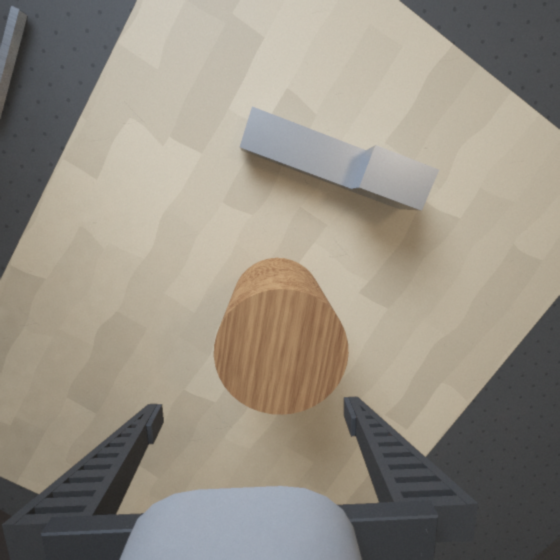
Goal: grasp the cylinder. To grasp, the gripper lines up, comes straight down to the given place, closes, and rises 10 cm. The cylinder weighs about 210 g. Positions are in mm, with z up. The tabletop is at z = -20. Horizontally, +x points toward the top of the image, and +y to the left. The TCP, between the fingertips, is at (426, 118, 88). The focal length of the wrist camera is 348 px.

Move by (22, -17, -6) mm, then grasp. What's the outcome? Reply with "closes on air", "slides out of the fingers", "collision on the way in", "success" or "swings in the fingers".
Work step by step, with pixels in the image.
Open fingertips: (199, 364) and (376, 358)
Their height above the table: 101 mm
Way in: clear.
Between the pads: nothing. They close 5 mm short of it.
Answer: closes on air

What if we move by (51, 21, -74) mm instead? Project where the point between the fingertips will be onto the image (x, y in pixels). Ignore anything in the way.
(225, 276)

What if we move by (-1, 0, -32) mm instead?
(256, 378)

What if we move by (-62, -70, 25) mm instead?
(405, 557)

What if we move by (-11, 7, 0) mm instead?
(241, 428)

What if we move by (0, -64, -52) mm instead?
(357, 360)

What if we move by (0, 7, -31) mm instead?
(244, 377)

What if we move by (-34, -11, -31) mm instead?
(274, 430)

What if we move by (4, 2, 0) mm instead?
(250, 401)
